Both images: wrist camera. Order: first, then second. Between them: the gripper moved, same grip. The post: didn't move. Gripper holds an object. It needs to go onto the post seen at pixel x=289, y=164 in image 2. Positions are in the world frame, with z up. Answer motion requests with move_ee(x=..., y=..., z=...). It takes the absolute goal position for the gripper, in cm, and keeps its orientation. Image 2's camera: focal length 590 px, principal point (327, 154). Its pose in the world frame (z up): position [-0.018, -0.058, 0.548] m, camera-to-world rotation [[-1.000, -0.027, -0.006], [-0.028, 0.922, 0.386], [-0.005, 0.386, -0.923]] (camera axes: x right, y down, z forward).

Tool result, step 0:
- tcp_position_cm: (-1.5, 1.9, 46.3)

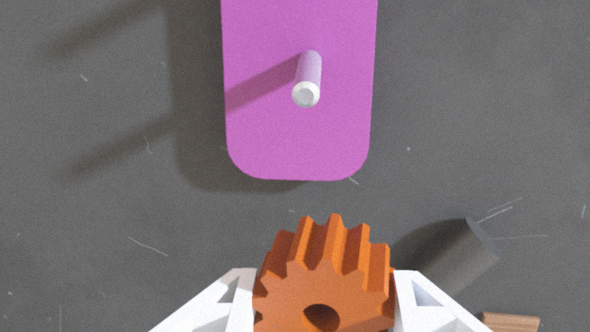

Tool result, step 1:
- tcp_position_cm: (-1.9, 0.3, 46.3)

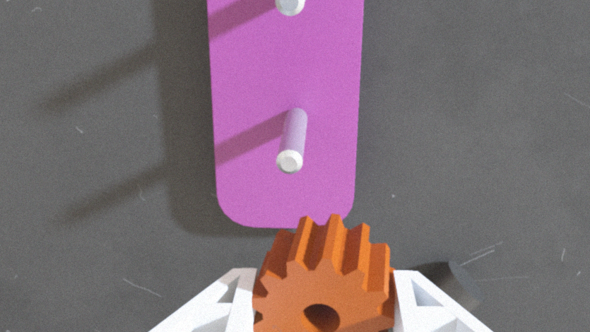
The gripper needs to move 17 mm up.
move_ee(x=-1.9, y=0.3, z=48.0)
